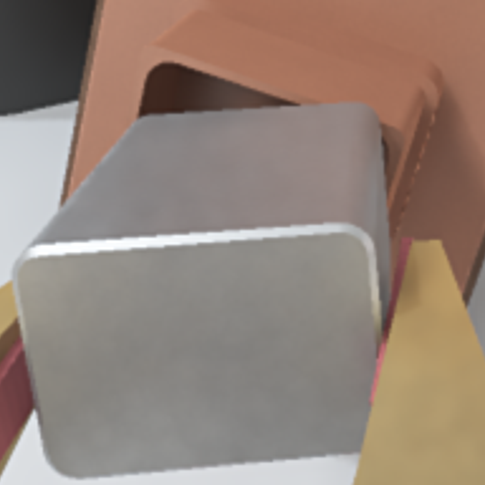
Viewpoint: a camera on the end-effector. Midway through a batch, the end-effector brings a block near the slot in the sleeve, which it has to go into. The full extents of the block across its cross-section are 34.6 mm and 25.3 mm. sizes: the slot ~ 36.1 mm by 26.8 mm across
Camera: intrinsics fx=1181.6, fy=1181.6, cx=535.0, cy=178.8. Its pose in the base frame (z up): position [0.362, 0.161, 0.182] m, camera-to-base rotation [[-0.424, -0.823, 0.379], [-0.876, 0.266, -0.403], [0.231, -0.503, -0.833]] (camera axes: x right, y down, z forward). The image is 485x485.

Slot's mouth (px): (253, 177)
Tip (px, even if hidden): (263, 194)
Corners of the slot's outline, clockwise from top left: (150, 53), (396, 137), (347, 291), (116, 215)
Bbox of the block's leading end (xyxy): [131, 104, 386, 281]
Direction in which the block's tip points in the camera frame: [-0.12, -0.29, 0.95]
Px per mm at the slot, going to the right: 6.7
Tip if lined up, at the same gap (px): (243, 190)
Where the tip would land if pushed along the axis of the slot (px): (271, 181)

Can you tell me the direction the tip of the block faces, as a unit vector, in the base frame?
[0.65, -0.36, -0.67]

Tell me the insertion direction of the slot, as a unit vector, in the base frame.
[0.65, -0.54, -0.54]

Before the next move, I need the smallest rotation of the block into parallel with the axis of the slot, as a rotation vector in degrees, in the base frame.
[-10, -5, -7]

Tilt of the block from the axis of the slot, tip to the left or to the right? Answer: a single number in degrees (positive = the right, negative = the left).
-11

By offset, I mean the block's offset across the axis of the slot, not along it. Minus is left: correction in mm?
-3 mm

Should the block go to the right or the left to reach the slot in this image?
The left

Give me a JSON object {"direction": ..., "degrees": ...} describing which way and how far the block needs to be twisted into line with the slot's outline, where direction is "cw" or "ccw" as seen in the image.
{"direction": "cw", "degrees": 21}

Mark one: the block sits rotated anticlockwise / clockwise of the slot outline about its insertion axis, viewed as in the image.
anticlockwise

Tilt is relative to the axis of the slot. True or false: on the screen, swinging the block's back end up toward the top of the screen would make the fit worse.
True

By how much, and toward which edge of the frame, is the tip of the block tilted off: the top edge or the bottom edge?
7° toward the bottom edge
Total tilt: 13°
